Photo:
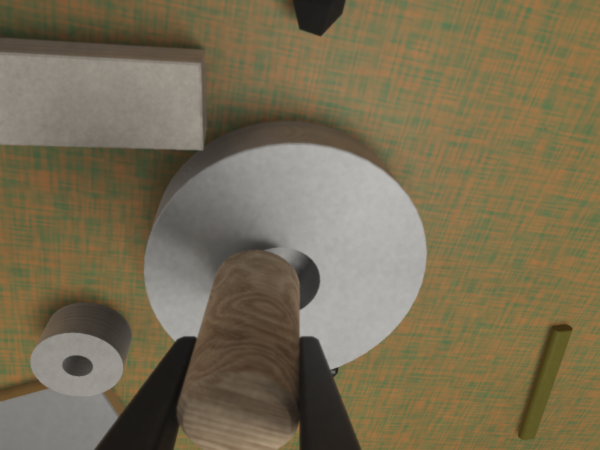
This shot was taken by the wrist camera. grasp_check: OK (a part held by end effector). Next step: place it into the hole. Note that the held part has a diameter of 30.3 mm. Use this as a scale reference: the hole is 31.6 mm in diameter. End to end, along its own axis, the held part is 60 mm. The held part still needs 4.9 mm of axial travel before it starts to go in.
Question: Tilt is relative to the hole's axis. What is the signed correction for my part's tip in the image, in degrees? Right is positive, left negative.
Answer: -7°
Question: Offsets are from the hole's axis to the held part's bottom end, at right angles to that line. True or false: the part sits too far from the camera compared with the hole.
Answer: False
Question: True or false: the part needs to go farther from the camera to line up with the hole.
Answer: True
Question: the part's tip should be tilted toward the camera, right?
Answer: yes
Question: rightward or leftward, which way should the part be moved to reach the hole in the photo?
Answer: rightward
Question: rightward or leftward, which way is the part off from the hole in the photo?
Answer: leftward
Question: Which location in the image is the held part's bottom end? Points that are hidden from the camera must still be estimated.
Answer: (257, 283)
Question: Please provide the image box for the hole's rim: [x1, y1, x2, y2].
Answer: [236, 247, 320, 316]
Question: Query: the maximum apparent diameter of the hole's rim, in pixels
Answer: 84
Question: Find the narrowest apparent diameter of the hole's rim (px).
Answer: 68
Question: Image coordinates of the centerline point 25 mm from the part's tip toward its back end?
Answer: (250, 329)
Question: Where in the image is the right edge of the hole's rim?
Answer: (320, 278)
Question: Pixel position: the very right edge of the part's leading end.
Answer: (293, 281)
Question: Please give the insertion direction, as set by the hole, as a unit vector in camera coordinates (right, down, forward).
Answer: [-0.12, -0.48, 0.87]
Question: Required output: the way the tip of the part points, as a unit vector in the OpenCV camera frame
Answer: [0.00, -0.46, 0.89]
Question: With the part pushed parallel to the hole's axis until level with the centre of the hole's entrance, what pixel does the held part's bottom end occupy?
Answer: (256, 275)
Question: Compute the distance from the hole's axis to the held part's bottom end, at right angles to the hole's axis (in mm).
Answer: 9.0
